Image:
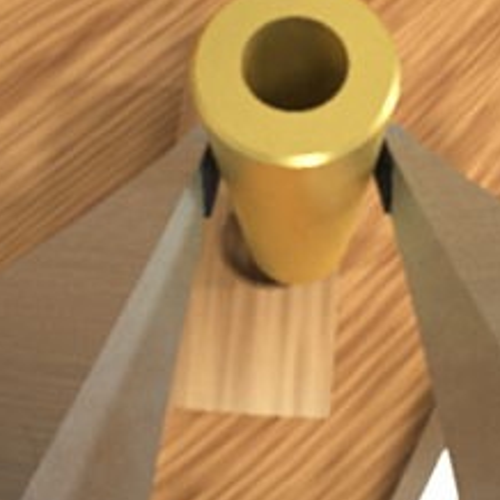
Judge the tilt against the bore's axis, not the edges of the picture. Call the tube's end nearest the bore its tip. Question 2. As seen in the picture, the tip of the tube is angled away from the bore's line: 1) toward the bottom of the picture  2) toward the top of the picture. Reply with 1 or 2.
1
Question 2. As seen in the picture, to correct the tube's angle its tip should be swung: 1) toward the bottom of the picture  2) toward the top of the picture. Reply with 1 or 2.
2
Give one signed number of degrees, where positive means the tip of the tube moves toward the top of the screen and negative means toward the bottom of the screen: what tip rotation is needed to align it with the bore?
6
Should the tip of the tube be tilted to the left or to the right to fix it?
The tip should be tilted to the left.
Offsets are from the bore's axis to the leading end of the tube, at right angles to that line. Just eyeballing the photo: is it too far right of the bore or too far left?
It's too far right.
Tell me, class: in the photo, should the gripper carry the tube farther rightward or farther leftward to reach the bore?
It should carry it farther leftward.
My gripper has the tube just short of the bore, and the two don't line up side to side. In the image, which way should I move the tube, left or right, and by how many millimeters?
Left, 8.4 mm
